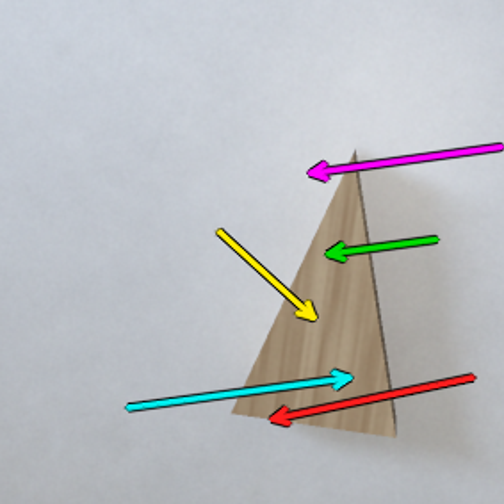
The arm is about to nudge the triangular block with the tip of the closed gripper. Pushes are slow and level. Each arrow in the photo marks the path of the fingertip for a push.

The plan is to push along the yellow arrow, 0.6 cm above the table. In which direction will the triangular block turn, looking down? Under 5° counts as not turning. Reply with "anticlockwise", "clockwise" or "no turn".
no turn
